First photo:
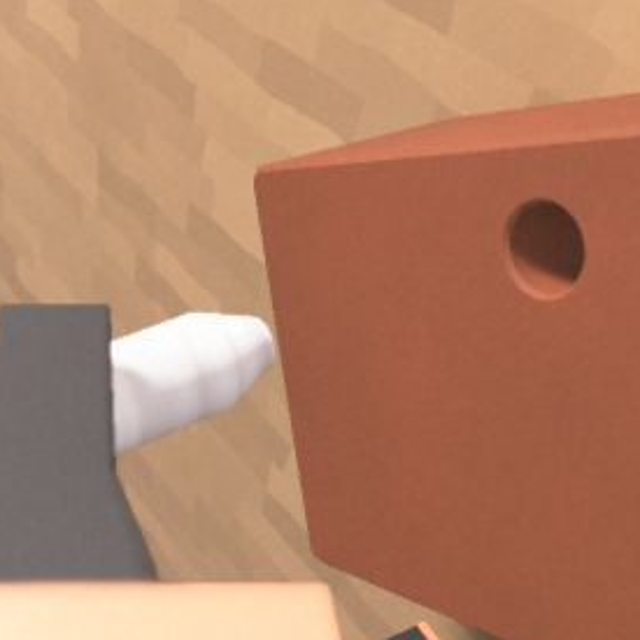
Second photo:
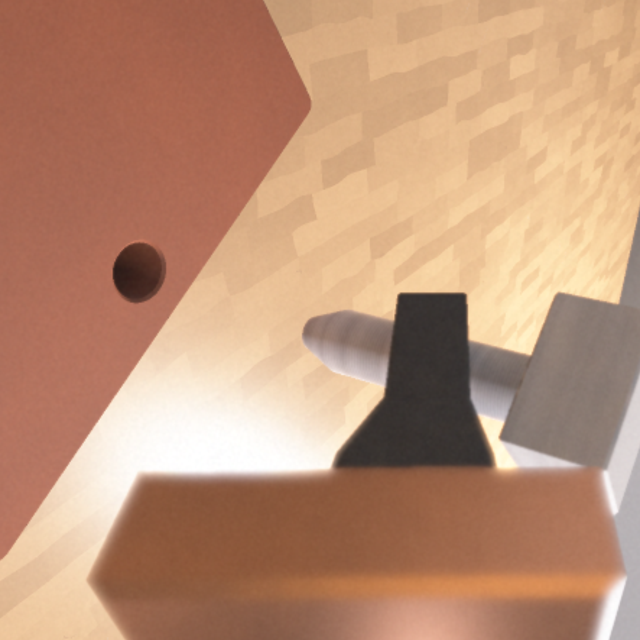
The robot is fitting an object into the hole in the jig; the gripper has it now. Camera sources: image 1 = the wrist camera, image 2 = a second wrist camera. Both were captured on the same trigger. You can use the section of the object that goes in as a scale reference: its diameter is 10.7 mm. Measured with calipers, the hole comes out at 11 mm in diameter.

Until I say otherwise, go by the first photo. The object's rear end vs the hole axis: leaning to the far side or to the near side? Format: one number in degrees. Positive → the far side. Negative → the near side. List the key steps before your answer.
If it were straight, the object would be seen about 58° from end-on
It's seen about 61° from end-on
Its rear end leans 61 - 58 = 3° to the far side, so its tip points to the near side
Answer: 3

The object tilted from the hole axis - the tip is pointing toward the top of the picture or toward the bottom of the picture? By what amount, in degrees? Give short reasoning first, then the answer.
Tip at (259, 342)
10 mm back along its center line: (177, 374)
If it were straight, that would be at (177, 369)
The difference has a component of 4.9 px toward the bottom of the picture
At about 9.95 px/mm, that's 4.9 / 9.95 = 0.5 mm
Its rear end leans asin(0.5 / 10) = 3° that way, so its tip points toward the top of the picture
Answer: up, 3°
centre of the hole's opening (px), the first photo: (542, 250)
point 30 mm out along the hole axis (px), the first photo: (340, 315)
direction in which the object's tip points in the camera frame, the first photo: [0.88, -0.36, 0.32]
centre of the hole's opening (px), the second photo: (140, 271)
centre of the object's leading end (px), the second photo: (312, 332)
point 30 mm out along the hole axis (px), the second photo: (263, 315)
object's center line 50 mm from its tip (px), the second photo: (597, 411)
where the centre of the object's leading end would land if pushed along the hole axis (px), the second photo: (139, 272)
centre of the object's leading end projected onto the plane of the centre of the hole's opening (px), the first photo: (543, 250)

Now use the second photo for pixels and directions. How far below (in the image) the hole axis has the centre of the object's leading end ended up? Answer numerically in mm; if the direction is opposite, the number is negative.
0.1
